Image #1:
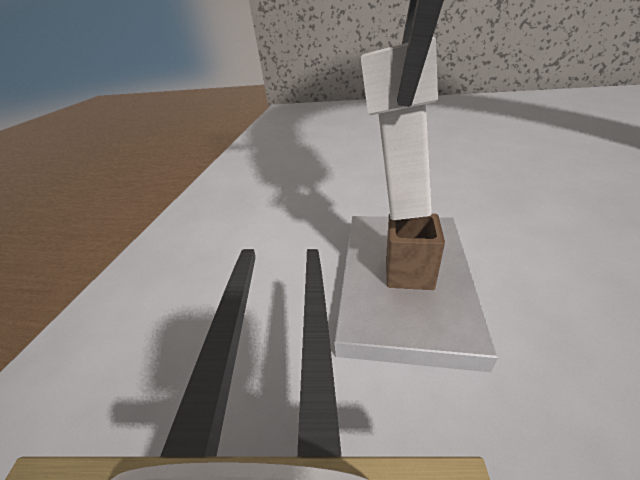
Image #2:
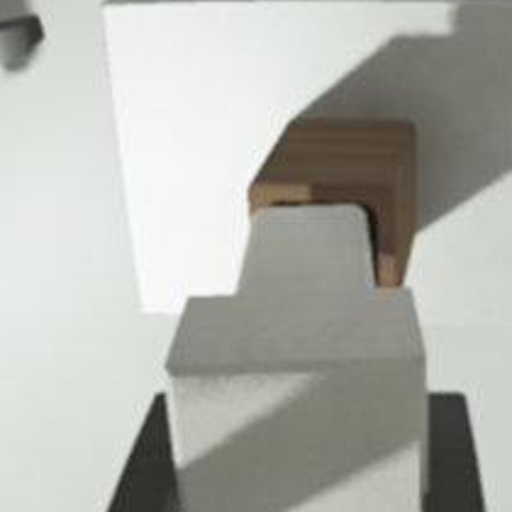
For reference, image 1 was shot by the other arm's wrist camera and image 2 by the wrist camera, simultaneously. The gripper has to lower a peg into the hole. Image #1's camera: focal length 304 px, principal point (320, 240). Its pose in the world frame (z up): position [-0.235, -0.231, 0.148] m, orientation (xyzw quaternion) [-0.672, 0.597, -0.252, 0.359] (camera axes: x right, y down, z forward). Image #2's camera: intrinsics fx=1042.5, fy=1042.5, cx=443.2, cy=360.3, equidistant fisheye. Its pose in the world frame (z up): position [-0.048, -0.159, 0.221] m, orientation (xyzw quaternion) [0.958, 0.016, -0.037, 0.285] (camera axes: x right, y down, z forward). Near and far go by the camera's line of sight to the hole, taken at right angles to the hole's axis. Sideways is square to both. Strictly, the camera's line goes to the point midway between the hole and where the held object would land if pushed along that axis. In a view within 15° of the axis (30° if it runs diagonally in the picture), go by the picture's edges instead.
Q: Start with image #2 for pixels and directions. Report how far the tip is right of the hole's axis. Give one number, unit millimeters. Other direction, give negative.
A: -1.7
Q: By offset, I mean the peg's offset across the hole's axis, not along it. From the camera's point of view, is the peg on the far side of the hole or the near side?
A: The near side
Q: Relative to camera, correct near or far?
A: Far
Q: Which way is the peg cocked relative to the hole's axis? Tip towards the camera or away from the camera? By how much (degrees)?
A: Away, 12.1°
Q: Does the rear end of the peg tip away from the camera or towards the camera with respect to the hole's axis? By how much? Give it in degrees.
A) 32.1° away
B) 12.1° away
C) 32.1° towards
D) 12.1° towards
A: D
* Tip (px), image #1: (409, 210)
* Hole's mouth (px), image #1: (415, 226)
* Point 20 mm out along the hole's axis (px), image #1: (418, 196)
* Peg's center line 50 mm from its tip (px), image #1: (401, 116)
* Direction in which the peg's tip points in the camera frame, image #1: [0.21, 0.88, 0.43]
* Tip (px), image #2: (309, 261)
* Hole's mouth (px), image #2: (322, 252)
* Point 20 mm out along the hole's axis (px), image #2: (303, 303)
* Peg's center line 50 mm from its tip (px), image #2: (305, 375)
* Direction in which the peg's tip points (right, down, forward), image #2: [-0.11, -0.41, 0.91]
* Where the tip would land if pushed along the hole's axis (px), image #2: (320, 234)
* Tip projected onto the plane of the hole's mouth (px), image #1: (407, 226)
